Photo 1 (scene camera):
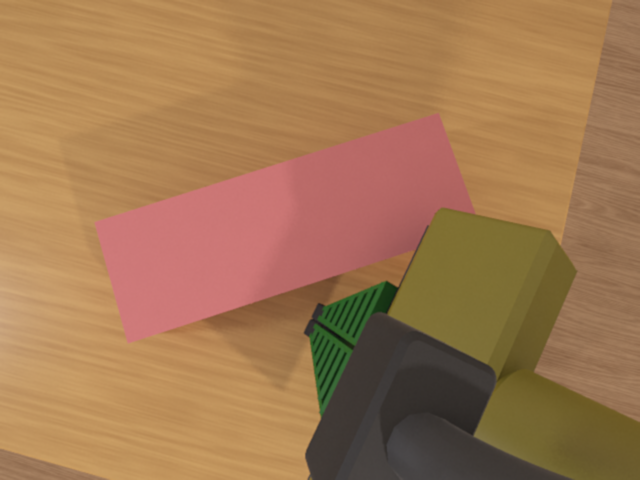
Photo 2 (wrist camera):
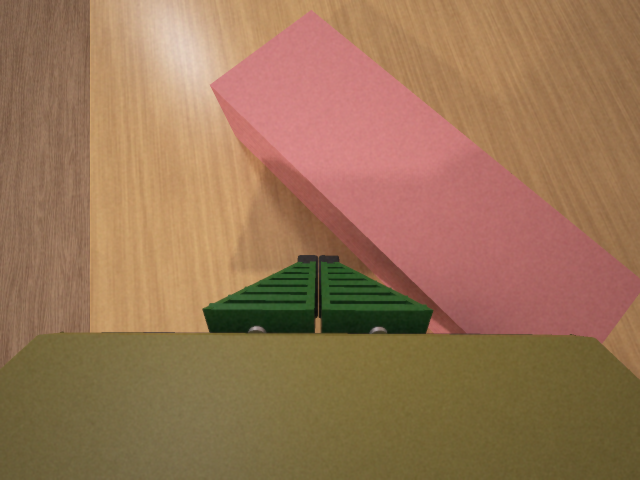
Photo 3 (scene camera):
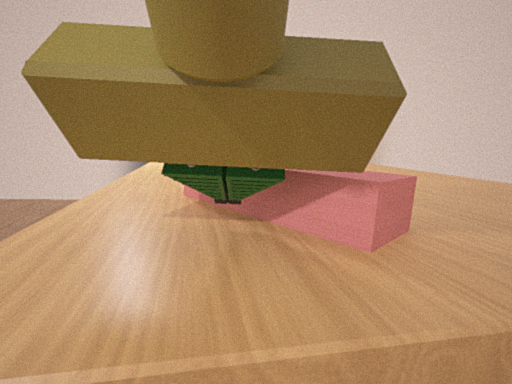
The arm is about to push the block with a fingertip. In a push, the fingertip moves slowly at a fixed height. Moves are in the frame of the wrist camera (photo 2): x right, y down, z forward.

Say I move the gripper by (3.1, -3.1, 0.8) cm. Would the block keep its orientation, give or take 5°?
Yes.
